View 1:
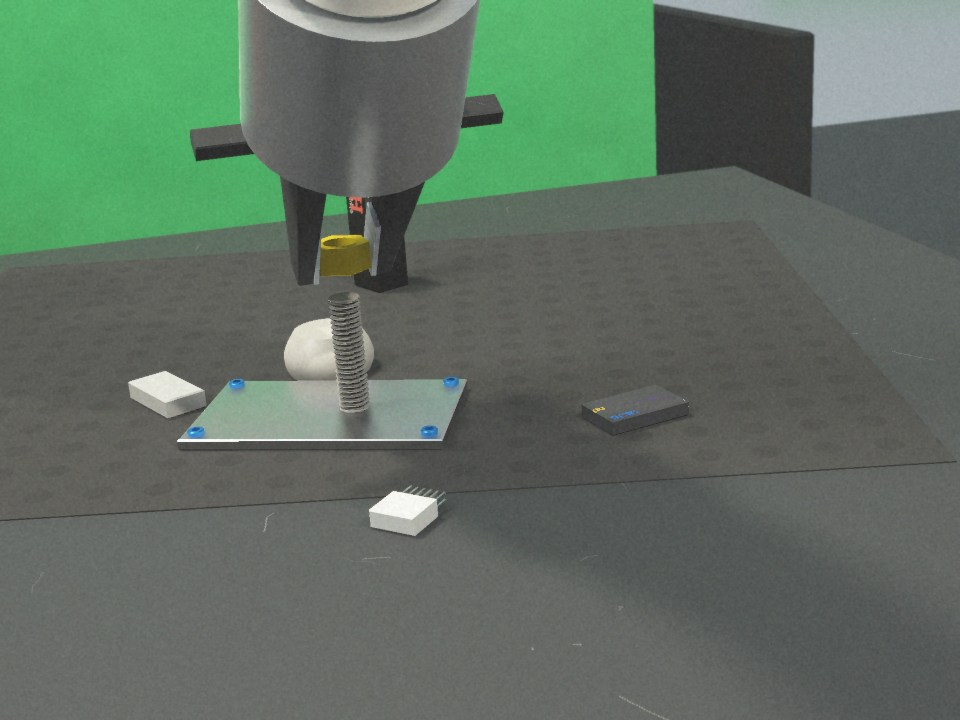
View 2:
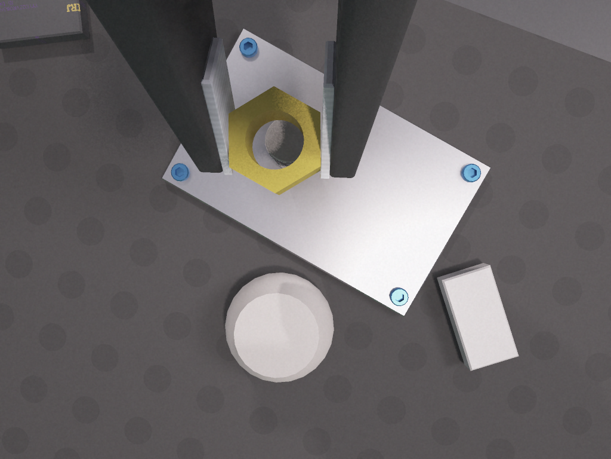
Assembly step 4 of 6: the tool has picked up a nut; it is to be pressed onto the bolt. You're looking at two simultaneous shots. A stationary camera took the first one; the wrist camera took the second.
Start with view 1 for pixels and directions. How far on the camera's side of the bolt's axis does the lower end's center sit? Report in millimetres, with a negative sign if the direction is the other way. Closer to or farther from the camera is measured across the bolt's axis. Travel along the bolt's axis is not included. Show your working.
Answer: Lower end at (342, 268), bolt at (343, 296)
Gap along the axis ≈ 9.5 mm
Pushed straight on, it lands at (344, 293)
Its miss has a component of 2.7 px away from the camera
Scale that way ≈ 0.77 px/mm
Offset = 2.7 / 0.77 = 3.5 mm
Final answer: -3.5
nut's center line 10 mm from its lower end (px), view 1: (339, 242)
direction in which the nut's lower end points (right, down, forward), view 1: [0.06, 0.94, 0.34]
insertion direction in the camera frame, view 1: [0.06, 0.94, 0.34]
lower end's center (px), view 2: (278, 146)
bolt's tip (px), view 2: (287, 139)
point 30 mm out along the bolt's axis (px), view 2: (276, 113)
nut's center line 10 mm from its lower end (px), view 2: (274, 140)
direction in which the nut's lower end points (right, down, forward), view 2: [0.03, -0.04, 1.00]
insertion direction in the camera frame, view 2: [0.03, -0.04, 1.00]
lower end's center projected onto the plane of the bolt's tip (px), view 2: (282, 152)
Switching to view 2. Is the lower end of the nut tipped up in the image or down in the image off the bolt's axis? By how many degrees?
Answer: 0 deg
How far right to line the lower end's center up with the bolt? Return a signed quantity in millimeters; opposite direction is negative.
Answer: 1.4
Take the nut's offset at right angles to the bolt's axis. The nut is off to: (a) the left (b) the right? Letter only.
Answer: a
